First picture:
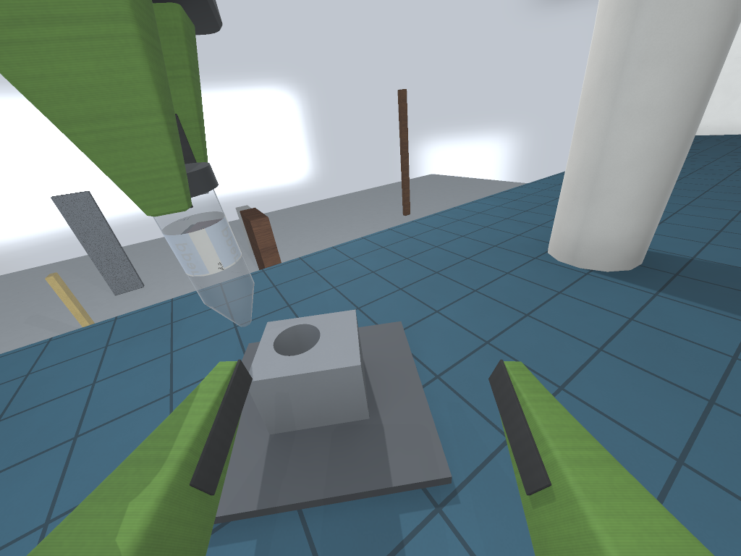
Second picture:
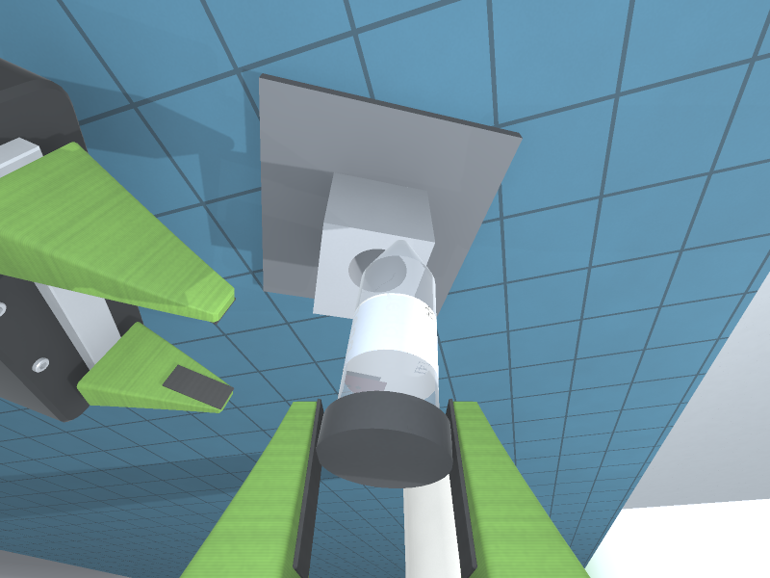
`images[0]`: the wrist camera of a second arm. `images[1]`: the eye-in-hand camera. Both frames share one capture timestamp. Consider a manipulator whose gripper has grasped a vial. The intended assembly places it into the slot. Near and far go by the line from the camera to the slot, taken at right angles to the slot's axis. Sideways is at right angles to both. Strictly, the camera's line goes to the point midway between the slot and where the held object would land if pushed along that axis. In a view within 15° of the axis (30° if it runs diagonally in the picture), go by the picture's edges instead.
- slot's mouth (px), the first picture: (297, 338)
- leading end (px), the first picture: (245, 322)
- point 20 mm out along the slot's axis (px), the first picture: (286, 303)
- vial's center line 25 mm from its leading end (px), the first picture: (222, 277)
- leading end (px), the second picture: (401, 246)
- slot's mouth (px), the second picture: (377, 271)
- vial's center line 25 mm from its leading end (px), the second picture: (396, 303)
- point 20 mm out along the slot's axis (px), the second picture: (376, 312)
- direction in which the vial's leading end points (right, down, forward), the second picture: [0.08, -0.67, 0.74]
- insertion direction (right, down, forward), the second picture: [0.00, -0.70, 0.71]
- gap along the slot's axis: 10.6 mm
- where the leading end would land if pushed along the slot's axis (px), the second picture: (400, 226)
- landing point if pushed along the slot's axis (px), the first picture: (252, 340)
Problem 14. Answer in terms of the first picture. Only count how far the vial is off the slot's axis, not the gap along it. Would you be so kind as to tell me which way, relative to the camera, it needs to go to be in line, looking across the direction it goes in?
Toward the camera
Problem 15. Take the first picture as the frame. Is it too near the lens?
No
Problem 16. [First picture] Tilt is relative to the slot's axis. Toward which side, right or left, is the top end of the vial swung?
left
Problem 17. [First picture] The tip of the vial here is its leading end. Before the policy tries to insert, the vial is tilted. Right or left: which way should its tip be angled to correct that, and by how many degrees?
Left, 3 degrees
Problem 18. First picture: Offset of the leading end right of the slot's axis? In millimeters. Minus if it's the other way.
-18.3
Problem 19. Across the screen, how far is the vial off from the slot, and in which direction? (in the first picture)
18.3 mm to the left
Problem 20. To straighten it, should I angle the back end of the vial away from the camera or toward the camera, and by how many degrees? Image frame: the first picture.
Away from the camera, 4 degrees
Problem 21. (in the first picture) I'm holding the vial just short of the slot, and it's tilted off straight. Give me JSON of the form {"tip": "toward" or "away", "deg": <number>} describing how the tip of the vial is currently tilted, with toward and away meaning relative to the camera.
{"tip": "away", "deg": 4}
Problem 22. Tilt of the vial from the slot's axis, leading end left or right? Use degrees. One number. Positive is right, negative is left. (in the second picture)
5
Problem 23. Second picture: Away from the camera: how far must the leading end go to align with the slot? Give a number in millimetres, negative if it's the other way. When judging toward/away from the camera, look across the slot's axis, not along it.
19.9
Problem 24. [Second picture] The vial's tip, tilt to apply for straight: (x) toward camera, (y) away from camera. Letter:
x
